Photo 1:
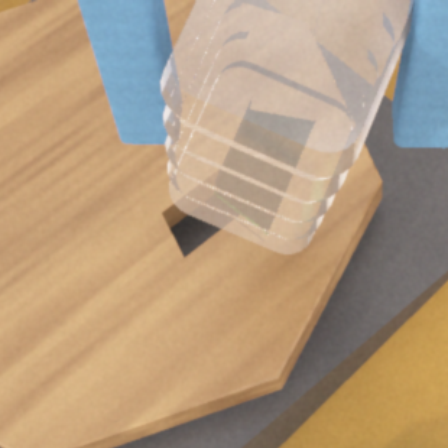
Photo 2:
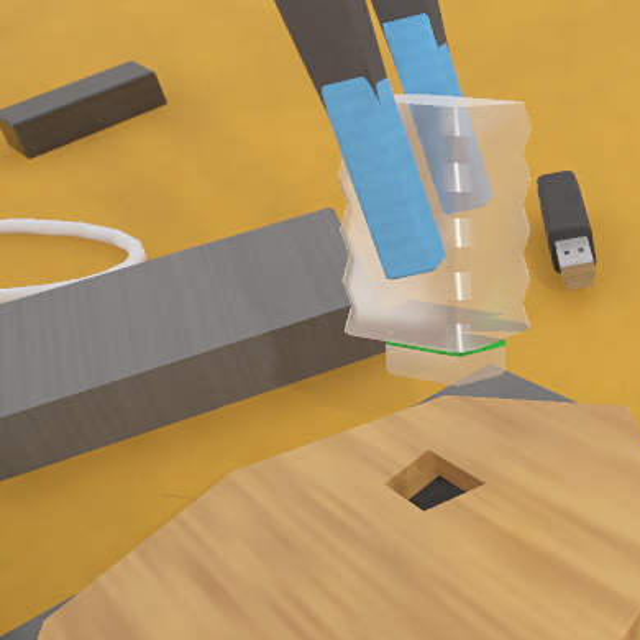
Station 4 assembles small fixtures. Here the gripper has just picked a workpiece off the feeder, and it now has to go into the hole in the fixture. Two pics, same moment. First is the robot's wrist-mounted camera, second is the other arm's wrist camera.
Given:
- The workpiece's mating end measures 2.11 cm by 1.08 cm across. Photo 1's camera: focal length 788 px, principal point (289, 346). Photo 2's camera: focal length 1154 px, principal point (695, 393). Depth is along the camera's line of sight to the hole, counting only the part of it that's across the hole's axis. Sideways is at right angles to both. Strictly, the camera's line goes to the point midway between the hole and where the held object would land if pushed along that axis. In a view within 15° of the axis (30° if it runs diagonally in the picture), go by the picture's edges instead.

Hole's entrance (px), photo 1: (210, 206)
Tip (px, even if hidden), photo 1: (258, 177)
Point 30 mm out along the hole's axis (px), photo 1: (175, 101)
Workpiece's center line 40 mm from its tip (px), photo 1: (286, 65)
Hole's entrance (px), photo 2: (430, 481)
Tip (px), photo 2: (440, 373)
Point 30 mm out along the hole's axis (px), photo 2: (369, 337)
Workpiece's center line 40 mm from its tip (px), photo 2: (435, 151)
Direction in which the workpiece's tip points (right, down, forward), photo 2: [-0.05, 0.95, 0.30]
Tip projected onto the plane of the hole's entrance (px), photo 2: (467, 442)
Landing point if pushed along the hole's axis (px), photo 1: (269, 224)

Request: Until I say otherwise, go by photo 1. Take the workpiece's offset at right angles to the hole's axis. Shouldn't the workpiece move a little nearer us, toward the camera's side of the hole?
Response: No

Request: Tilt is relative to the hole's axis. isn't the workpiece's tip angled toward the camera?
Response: no

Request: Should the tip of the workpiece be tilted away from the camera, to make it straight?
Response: No

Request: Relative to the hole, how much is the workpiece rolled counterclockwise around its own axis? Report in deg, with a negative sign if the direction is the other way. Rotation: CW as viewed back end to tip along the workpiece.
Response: +27

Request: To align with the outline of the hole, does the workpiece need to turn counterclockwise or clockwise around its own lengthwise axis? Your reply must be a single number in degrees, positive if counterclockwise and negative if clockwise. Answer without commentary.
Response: -27

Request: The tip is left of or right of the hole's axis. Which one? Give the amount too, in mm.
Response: Right, 10.0 mm

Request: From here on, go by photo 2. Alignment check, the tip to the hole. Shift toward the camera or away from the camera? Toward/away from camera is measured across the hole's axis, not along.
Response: Toward

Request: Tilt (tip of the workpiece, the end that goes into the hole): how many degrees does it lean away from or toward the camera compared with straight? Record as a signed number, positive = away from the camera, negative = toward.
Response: -6°
